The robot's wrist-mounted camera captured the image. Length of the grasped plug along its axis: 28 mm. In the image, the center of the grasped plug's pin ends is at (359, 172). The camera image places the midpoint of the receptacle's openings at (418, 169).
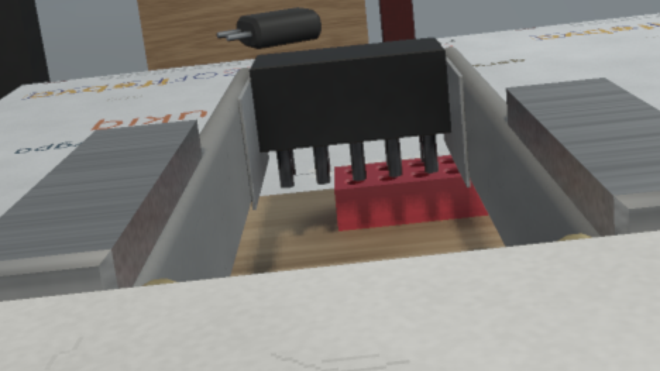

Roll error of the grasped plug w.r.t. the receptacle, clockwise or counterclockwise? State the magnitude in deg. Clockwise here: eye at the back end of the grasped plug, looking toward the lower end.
0°
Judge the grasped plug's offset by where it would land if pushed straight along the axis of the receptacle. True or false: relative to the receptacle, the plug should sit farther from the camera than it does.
True
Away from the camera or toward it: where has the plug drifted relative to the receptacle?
Toward it
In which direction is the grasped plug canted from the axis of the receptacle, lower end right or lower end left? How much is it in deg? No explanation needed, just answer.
0°
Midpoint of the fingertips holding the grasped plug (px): (352, 103)
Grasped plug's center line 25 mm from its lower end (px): (348, 64)
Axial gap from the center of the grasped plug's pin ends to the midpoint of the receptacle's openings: 5.7 mm
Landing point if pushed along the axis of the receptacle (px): (361, 196)
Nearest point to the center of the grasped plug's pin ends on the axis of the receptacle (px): (416, 146)
